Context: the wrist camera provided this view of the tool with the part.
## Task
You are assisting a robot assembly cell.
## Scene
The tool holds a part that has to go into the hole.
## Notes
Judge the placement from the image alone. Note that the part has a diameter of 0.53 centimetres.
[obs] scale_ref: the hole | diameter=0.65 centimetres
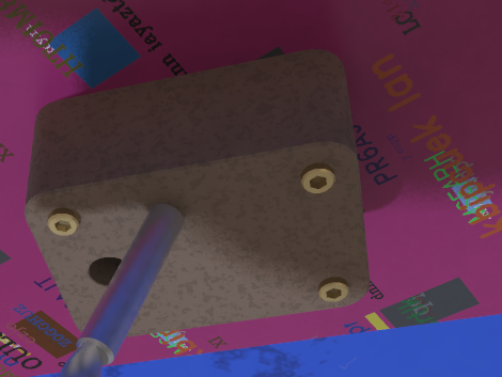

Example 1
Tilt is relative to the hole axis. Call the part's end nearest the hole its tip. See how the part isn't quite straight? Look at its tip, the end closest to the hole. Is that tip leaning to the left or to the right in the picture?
Right
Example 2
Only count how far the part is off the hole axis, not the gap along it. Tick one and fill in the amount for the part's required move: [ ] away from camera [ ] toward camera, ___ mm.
Away from camera, 13.3 mm
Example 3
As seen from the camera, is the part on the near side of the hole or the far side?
near
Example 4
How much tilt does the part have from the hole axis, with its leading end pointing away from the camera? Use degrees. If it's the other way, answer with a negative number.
-1
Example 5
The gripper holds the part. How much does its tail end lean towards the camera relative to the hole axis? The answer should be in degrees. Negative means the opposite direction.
-1
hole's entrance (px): (110, 272)
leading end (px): (168, 215)
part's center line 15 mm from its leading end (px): (127, 291)
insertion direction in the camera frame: [0.04, -0.82, 0.57]
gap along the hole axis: 0.9 mm
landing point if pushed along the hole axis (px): (168, 210)
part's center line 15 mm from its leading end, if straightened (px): (167, 296)
